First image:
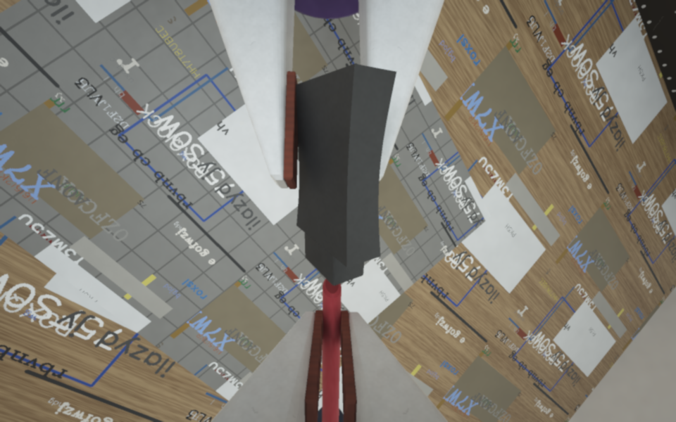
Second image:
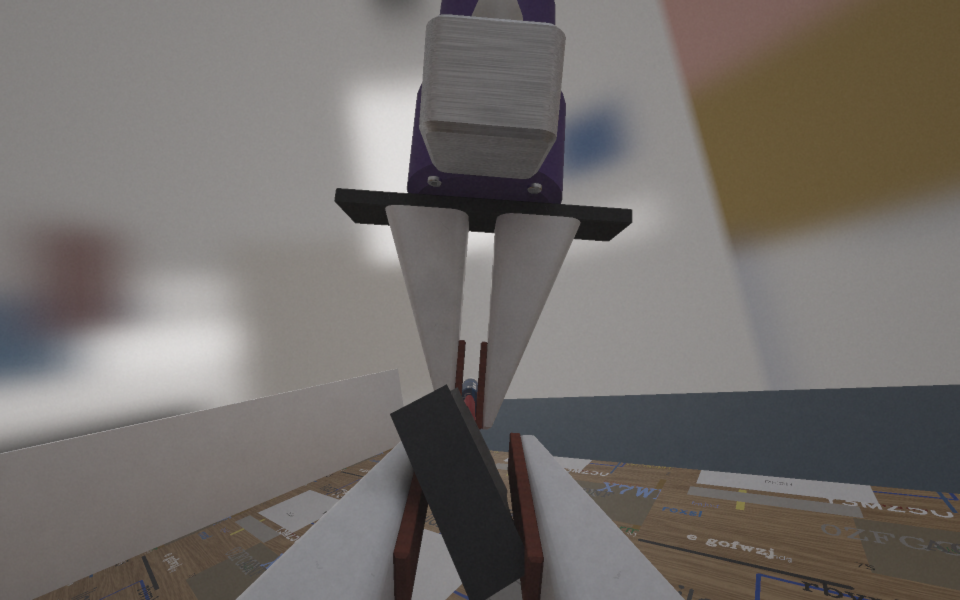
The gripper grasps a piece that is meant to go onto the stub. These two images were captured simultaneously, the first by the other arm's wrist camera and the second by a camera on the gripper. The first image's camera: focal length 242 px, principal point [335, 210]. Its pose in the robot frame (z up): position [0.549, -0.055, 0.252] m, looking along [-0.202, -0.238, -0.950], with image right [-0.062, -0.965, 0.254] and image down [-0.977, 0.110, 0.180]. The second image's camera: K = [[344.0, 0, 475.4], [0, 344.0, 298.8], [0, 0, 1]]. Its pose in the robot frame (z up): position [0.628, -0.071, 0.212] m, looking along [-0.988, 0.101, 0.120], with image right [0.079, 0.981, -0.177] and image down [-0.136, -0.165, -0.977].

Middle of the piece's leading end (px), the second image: [465, 441]
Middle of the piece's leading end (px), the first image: [332, 265]
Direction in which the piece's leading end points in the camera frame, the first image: [-0.02, 0.95, 0.32]

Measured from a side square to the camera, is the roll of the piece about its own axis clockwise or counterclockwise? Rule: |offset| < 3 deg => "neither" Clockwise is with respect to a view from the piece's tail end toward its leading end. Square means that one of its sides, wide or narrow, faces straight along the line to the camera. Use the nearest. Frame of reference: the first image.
Counterclockwise

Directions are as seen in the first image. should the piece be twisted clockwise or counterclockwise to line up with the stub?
clockwise

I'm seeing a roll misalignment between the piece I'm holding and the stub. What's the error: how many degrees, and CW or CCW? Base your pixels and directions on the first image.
29° CCW

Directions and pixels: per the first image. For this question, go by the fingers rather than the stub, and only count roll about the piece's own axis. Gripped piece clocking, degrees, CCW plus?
+29°

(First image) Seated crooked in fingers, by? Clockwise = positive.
-29°
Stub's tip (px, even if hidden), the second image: [465, 442]

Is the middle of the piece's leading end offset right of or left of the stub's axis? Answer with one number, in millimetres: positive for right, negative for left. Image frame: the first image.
0.1
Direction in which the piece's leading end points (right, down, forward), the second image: [-0.01, 0.26, 0.97]
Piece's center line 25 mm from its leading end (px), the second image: [463, 456]

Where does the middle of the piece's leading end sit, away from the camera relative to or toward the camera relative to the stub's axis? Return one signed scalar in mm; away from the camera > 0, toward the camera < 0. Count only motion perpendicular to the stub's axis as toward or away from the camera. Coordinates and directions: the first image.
-2.3

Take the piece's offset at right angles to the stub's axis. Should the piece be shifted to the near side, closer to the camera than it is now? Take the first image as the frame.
No
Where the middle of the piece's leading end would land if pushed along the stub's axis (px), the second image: [466, 435]
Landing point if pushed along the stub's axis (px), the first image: [332, 287]

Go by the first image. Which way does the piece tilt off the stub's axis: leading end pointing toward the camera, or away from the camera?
Away

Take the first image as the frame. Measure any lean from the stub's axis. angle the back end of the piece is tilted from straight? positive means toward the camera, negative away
+7°
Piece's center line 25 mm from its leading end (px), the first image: [333, 189]
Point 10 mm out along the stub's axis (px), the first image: [332, 255]
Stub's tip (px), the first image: [332, 283]
